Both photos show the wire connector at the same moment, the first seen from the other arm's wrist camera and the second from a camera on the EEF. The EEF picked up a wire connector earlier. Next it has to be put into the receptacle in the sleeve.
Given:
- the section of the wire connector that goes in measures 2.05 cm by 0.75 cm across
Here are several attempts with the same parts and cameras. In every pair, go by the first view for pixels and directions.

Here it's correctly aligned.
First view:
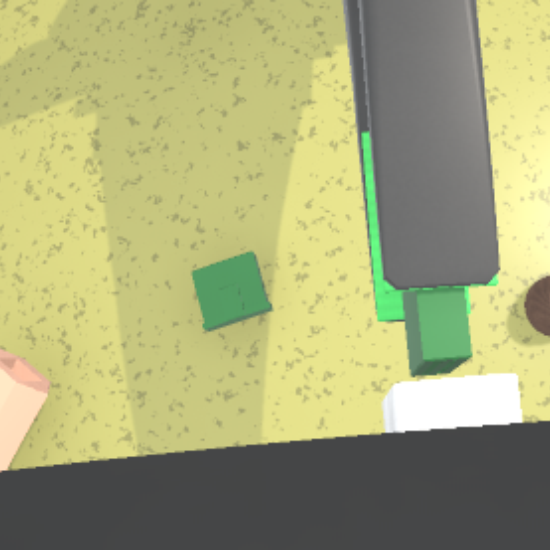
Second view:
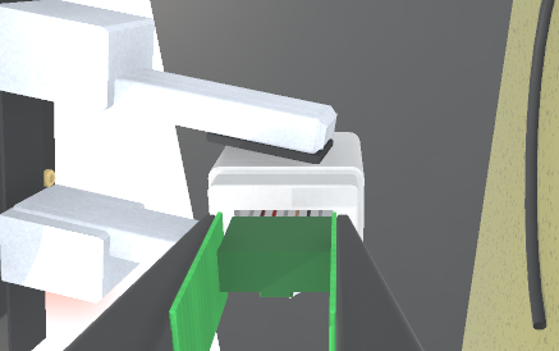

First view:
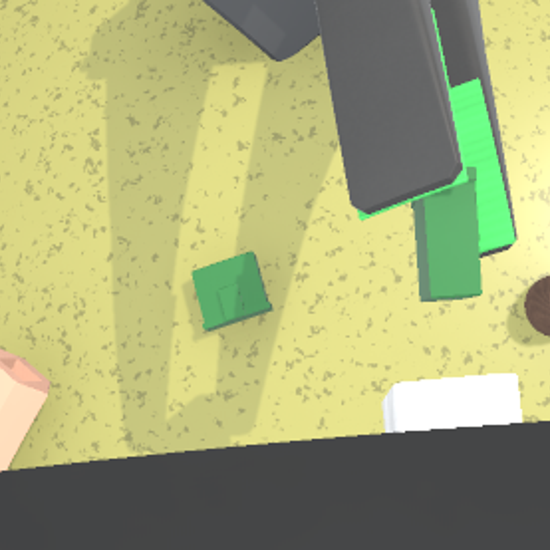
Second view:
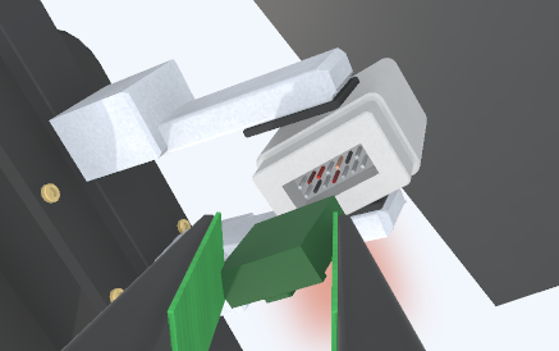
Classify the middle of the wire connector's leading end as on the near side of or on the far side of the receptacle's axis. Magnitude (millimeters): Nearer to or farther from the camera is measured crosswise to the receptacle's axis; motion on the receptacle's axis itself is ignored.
near side, 5 mm

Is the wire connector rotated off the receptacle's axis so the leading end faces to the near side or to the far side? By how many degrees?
far side, 12°

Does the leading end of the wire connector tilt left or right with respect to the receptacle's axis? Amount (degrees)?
left, 2°

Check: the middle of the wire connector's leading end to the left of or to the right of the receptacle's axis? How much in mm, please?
right, 3 mm
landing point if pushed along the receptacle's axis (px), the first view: (457, 383)

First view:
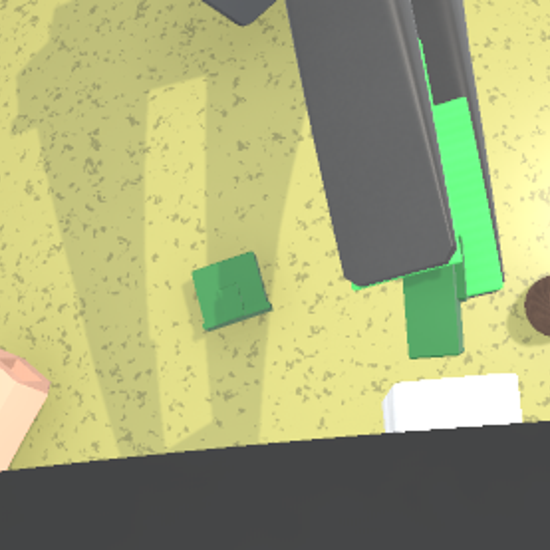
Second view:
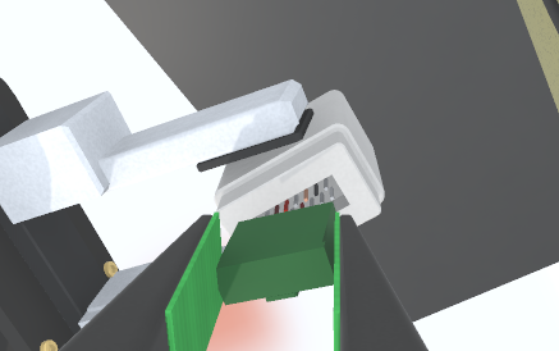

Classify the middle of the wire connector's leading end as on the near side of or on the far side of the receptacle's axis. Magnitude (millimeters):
near side, 2 mm

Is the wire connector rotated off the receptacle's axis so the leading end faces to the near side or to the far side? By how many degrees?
far side, 9°

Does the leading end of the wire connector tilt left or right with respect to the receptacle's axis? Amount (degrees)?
left, 2°

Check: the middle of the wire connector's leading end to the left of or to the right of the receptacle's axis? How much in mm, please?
0 mm
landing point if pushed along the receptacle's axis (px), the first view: (442, 386)
